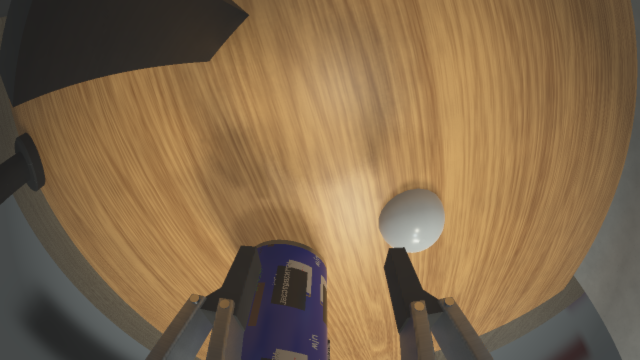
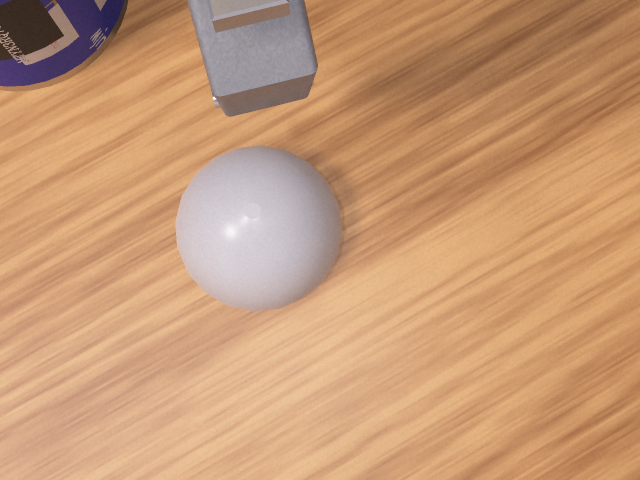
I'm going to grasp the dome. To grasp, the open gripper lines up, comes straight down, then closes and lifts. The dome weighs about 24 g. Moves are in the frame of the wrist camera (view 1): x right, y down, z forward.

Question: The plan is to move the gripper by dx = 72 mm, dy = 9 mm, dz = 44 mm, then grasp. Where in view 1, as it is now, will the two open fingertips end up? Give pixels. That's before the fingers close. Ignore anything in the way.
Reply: (370, 249) and (452, 243)

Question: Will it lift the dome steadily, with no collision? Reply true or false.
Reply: false

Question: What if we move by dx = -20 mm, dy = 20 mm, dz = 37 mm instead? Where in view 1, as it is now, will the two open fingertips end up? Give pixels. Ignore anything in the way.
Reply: (247, 264) and (343, 268)

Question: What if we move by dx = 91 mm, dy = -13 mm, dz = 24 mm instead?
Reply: (404, 225) and (485, 220)
